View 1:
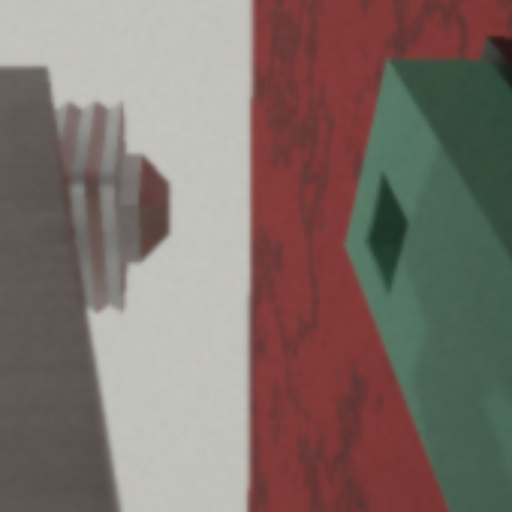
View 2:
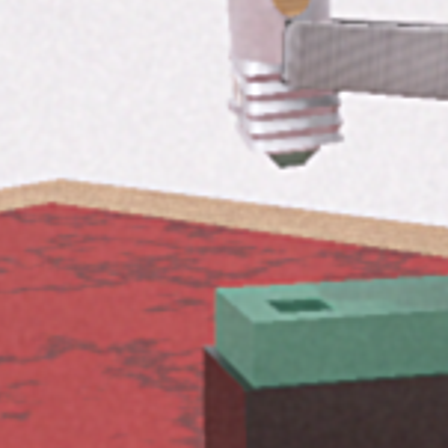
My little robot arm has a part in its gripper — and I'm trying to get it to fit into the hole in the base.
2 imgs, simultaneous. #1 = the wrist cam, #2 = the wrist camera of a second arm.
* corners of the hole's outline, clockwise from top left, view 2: (266, 300), (319, 297), (336, 309), (282, 312)
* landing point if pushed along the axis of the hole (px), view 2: (288, 303)
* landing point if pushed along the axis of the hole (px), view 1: (383, 213)
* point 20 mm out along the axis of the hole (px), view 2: (302, 204)

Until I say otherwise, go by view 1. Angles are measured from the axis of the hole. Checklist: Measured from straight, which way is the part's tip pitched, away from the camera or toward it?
The tip is pitched 8.3° toward the camera.

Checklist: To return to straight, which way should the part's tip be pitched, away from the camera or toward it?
The tip should be pitched 8.3° away from the camera.
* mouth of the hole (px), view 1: (385, 233)
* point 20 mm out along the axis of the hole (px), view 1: (228, 229)
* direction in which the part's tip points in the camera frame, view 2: [0.08, 0.90, 0.43]
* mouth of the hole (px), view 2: (301, 304)
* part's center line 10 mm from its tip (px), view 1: (94, 207)
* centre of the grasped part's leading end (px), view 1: (170, 208)
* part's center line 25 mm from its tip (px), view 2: (280, 33)
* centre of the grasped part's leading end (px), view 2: (289, 164)
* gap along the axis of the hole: 27.6 mm

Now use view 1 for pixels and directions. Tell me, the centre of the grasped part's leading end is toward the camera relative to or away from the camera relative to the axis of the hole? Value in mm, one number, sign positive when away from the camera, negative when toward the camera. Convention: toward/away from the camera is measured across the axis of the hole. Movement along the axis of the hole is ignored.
0.8

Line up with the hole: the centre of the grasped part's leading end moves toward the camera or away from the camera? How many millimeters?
toward, 0.8 mm
